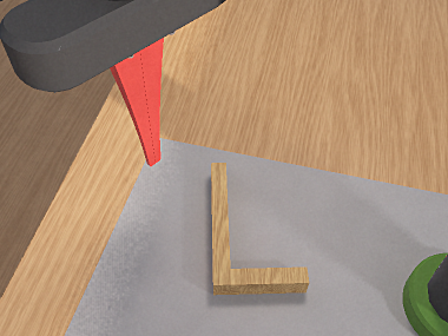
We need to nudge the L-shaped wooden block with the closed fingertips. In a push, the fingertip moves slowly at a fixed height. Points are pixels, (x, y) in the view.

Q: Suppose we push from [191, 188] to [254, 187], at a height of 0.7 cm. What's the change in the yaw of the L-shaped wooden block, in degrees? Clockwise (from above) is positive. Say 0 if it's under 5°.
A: 26
